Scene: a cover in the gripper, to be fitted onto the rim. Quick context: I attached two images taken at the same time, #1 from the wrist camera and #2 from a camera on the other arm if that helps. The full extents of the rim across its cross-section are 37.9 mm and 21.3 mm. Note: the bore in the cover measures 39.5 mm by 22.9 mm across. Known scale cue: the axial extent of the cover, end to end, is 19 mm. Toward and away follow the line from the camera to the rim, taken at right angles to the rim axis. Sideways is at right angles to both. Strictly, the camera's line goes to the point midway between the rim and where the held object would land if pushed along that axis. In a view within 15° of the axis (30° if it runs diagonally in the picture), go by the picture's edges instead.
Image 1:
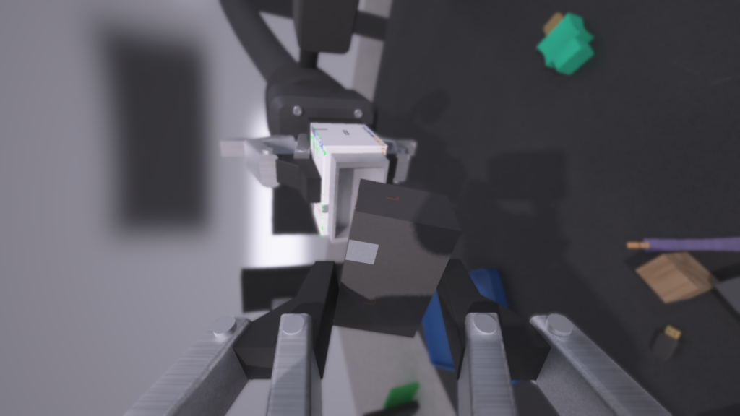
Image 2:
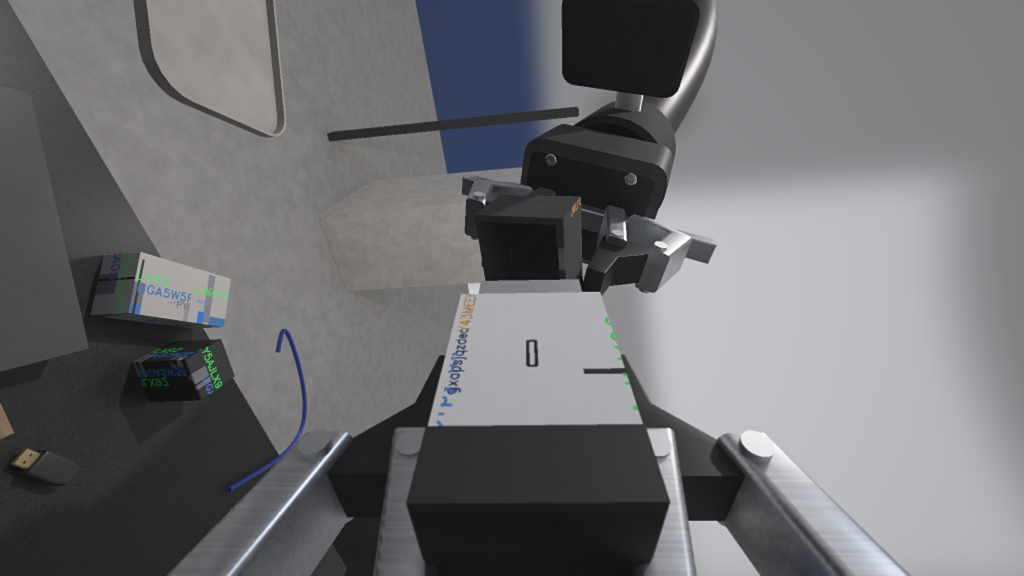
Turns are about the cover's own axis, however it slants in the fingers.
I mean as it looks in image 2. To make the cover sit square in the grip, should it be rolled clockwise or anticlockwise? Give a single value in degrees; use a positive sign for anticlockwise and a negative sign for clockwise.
-13.9

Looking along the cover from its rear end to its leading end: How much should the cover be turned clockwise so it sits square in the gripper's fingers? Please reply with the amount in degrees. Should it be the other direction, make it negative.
-13.9

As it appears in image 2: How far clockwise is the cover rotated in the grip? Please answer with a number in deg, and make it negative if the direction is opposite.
-13.9
